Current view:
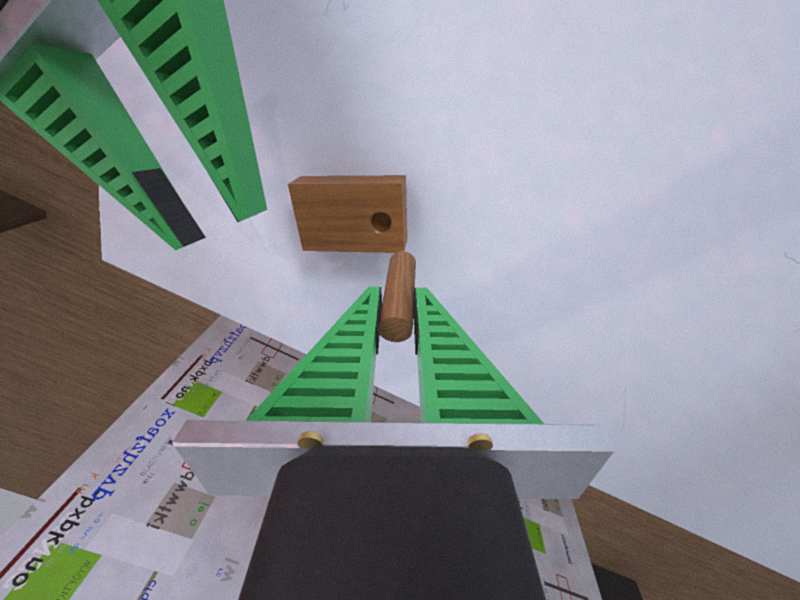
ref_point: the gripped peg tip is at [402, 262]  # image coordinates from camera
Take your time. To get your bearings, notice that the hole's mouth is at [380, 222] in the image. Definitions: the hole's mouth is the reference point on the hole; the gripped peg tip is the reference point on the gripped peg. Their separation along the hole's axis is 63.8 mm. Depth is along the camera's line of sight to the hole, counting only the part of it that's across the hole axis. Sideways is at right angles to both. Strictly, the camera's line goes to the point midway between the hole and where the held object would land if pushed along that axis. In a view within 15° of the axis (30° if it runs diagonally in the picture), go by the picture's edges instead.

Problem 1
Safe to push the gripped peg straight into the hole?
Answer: Not yet. Tilt the gripped peg's rear end 5° left and 3° toward the camera, pivoting on its tip. Shift the gripped peg 19 mm left and 13 mm away from the camera. Then guide it straight in.
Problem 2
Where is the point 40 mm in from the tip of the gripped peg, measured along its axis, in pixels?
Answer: [396, 321]
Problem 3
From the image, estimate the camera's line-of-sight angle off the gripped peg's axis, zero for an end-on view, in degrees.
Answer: 32°
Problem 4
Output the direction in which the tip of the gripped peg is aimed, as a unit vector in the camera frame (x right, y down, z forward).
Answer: [0.07, -0.62, 0.78]
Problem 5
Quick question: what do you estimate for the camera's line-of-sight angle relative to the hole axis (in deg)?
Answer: 23°
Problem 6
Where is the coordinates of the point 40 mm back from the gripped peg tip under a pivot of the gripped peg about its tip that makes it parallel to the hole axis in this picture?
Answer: [389, 314]
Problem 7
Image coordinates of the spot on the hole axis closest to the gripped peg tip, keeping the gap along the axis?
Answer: [357, 270]
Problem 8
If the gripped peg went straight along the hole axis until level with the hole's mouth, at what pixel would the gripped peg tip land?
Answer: [414, 216]
